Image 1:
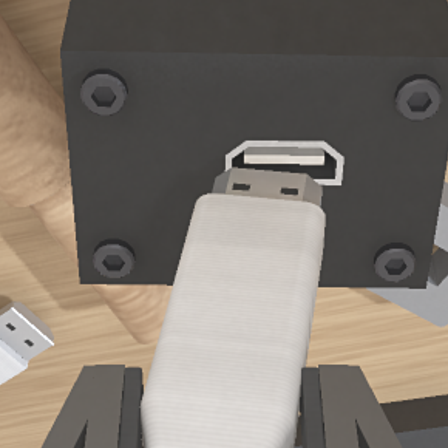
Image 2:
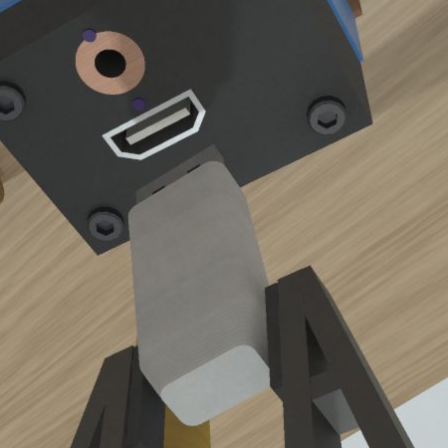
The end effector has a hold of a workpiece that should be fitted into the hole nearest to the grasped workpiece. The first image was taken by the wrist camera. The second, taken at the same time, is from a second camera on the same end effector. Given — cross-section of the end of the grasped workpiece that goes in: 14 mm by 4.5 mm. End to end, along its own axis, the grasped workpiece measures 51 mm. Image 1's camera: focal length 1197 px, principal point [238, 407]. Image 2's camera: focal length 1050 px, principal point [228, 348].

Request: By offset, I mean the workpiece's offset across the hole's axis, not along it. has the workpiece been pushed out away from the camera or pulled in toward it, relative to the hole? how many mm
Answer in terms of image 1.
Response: pulled in toward the camera, 3.9 mm
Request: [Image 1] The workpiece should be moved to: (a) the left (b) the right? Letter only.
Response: b
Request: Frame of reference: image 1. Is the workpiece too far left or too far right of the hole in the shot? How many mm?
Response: Left, 2.2 mm
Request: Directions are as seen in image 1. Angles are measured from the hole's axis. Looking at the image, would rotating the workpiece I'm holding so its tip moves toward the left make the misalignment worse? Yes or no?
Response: No
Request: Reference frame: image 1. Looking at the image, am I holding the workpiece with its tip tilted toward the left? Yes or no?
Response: No
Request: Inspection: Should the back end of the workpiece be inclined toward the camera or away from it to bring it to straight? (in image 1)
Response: The back end should be inclined 2.2° toward the camera.
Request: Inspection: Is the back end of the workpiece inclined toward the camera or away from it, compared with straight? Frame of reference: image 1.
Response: The back end is inclined 2.2° away from the camera.
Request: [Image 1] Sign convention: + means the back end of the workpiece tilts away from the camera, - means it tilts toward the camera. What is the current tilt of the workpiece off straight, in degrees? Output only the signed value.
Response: +2.2
